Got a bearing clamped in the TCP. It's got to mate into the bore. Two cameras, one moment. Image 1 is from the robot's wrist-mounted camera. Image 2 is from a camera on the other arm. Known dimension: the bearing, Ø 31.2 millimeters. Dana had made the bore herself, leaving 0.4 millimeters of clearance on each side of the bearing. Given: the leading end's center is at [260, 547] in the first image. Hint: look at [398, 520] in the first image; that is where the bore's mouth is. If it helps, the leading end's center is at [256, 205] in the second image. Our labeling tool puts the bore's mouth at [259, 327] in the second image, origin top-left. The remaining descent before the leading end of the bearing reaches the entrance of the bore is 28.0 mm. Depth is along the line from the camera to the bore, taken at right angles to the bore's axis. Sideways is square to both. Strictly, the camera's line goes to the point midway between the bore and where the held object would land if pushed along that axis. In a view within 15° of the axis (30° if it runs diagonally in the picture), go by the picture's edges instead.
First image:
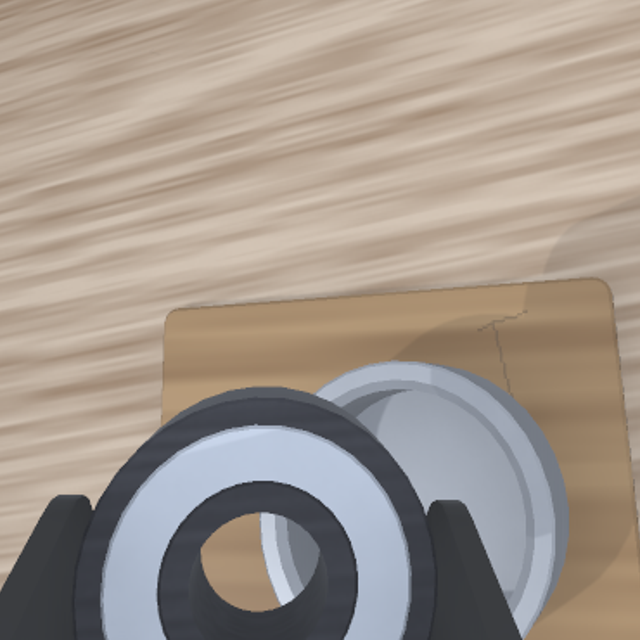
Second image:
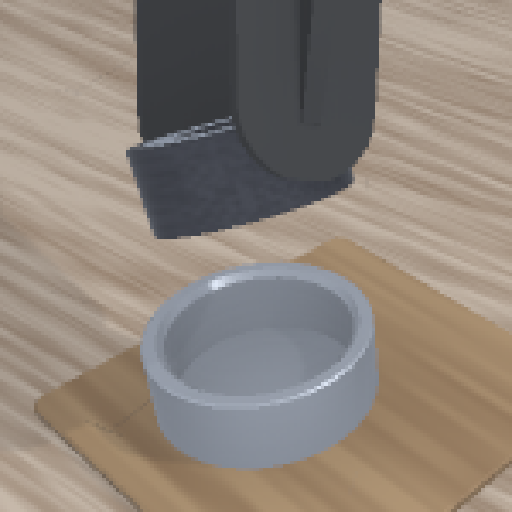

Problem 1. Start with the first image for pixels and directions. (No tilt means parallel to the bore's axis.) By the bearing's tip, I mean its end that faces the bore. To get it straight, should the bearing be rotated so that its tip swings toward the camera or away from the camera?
Toward the camera
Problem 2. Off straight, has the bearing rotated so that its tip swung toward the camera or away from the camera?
Away from the camera
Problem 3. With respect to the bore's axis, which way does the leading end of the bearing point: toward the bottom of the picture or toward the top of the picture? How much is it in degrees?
Up, 13 degrees
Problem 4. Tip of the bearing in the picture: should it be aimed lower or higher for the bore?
lower
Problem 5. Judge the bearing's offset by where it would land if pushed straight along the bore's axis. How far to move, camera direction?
5 mm toward the camera.
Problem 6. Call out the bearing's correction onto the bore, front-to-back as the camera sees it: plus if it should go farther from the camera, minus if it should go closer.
-5 mm
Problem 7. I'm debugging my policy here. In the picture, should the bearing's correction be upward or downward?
Downward
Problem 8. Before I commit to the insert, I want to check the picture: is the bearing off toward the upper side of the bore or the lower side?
It's off toward the upper side in the picture.
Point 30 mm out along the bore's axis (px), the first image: [306, 560]
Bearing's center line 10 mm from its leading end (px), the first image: [259, 575]
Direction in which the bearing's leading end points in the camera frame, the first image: [-0.10, 0.20, 0.98]
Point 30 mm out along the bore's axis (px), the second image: [235, 179]
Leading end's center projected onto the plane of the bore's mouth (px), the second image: [276, 344]
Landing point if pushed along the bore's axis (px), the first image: [355, 512]
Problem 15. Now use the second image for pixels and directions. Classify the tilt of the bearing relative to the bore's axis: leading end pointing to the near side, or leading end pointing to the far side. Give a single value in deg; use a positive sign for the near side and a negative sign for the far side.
24
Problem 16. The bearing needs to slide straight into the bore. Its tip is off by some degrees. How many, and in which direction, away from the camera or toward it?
24 degrees, toward the camera.
